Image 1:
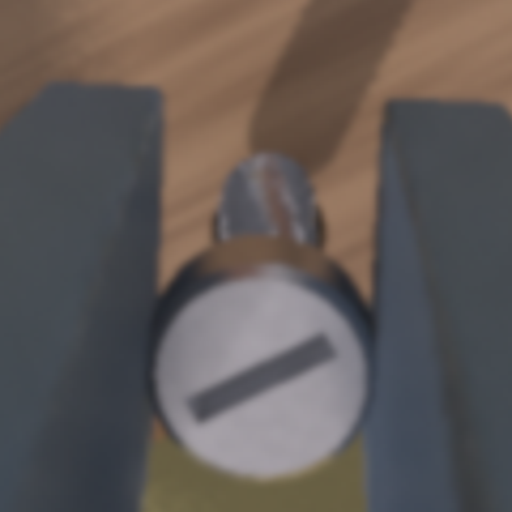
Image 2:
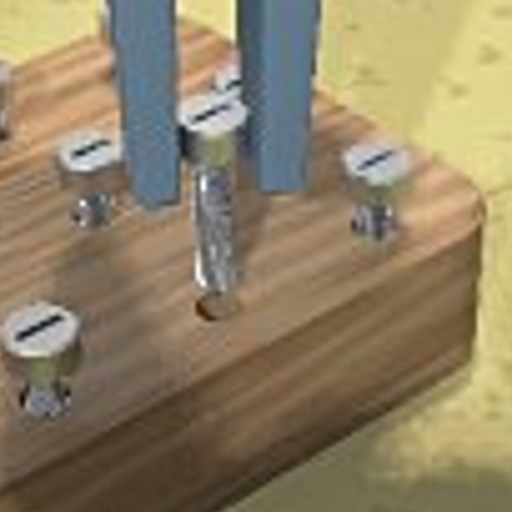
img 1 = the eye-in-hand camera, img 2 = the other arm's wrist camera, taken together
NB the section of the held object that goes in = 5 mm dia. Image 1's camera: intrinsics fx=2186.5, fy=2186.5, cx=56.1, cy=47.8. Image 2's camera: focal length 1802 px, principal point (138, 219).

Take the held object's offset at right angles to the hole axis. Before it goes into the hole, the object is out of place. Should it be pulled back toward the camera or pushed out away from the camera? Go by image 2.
Pulled back
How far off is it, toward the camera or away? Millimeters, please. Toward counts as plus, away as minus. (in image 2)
-3 mm
